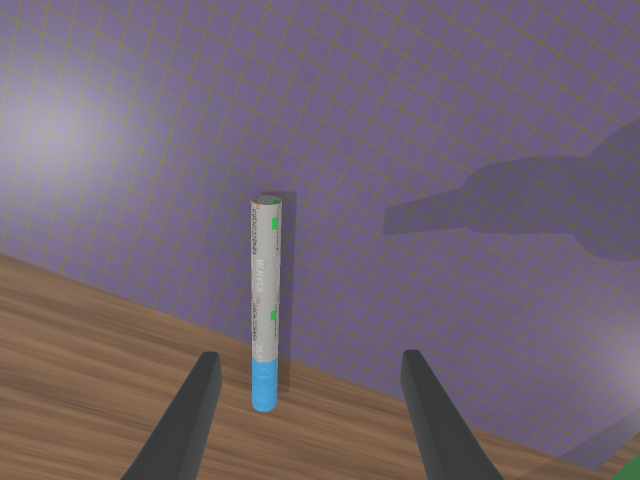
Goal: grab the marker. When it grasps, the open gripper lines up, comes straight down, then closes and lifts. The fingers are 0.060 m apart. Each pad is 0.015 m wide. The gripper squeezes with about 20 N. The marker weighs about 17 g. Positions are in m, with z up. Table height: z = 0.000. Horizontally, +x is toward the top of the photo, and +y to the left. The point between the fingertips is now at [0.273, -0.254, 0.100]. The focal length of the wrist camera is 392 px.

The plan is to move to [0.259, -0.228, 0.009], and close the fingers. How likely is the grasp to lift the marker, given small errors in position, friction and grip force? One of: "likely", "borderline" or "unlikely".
borderline

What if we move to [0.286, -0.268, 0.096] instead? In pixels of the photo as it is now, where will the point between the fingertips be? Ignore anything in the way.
[355, 325]

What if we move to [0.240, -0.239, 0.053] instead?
[281, 353]

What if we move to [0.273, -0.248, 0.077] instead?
[297, 324]

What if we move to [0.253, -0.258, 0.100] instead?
[324, 412]
